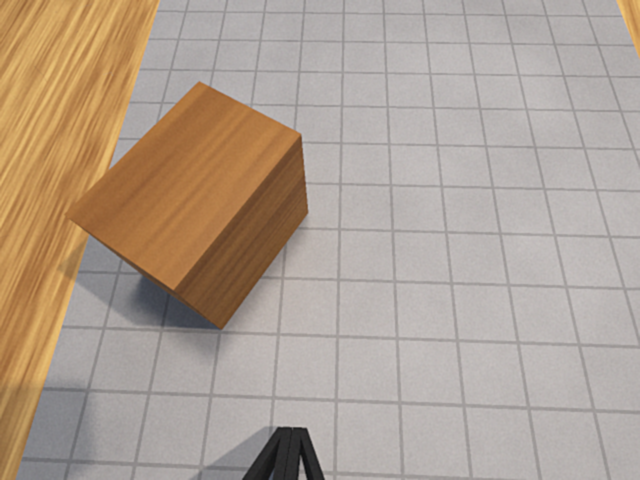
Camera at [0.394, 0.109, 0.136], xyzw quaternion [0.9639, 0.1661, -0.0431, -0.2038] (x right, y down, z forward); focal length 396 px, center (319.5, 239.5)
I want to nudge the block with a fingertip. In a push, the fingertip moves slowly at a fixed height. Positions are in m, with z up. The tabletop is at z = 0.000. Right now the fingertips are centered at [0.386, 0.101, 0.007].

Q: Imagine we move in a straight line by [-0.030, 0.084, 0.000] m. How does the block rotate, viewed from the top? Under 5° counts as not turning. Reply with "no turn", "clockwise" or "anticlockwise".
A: anticlockwise
